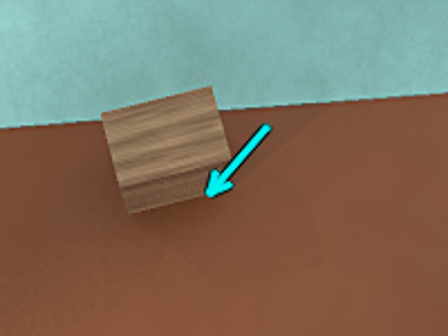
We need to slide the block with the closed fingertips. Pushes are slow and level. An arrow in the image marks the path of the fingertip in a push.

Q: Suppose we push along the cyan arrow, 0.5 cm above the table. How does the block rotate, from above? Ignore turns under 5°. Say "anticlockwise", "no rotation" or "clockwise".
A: clockwise
